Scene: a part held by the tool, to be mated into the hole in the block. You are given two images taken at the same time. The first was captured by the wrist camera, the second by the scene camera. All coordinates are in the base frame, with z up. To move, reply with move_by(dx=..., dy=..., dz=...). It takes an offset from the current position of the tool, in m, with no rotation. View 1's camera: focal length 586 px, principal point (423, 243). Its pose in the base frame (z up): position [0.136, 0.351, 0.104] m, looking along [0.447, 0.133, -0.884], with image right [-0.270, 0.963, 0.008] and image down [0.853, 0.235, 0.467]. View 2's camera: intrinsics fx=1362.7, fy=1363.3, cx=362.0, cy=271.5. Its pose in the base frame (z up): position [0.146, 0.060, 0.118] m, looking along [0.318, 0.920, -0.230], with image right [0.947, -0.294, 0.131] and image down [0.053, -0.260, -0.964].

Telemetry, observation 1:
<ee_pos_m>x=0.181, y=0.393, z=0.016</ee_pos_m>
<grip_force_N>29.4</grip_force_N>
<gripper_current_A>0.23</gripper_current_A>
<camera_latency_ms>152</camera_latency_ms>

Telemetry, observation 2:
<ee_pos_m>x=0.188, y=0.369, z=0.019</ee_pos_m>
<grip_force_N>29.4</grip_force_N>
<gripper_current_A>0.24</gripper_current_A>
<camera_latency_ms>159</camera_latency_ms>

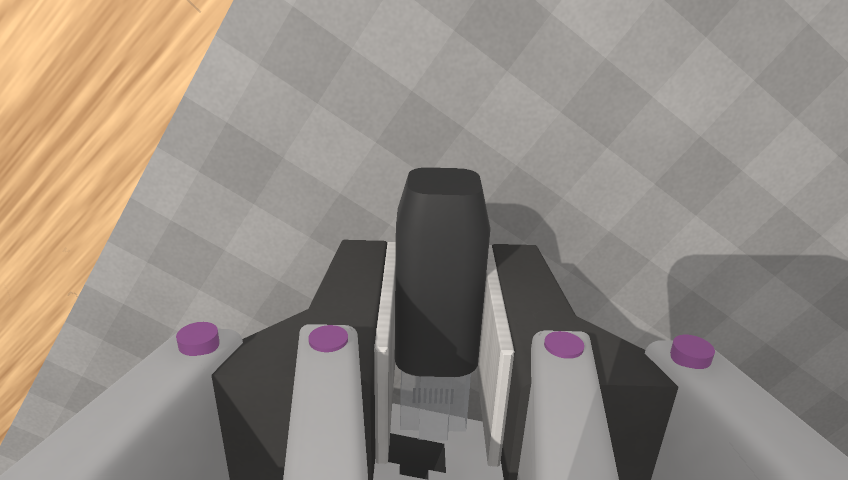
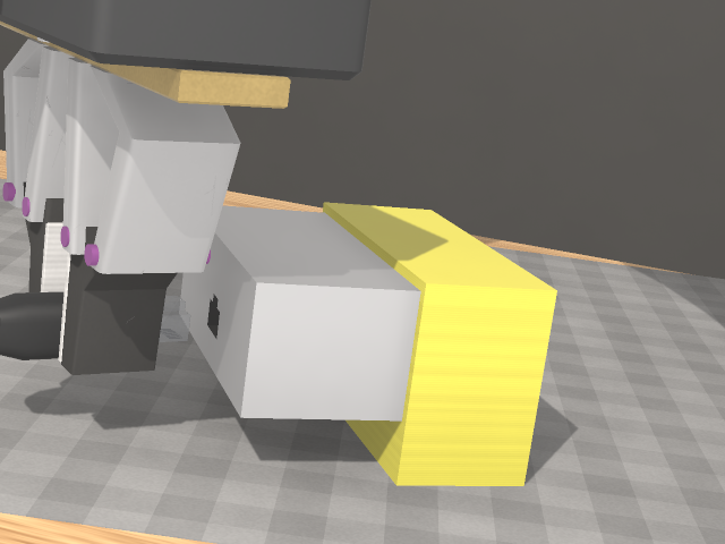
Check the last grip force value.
29.4 N
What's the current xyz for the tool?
x=0.188, y=0.369, z=0.019
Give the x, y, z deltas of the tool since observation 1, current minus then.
x=0.007, y=-0.024, z=0.003
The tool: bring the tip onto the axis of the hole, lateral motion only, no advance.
move_by(dx=0.000, dy=-0.001, dz=0.001)
